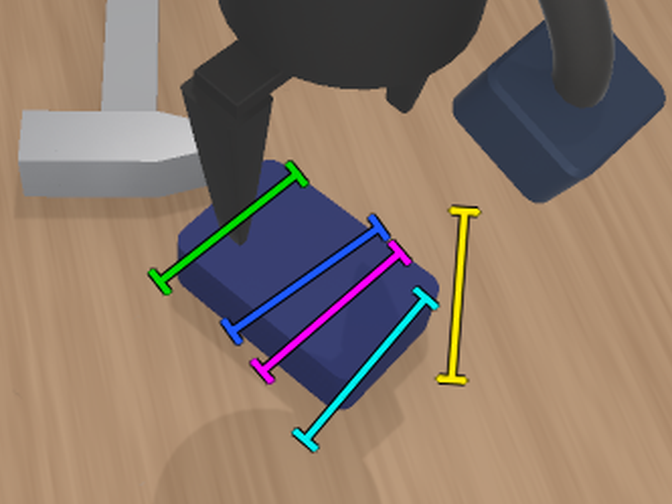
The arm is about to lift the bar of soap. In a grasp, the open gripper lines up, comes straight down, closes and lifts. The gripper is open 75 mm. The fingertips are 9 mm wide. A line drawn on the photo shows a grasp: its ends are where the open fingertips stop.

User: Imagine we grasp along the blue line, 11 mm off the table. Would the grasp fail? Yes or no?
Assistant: No
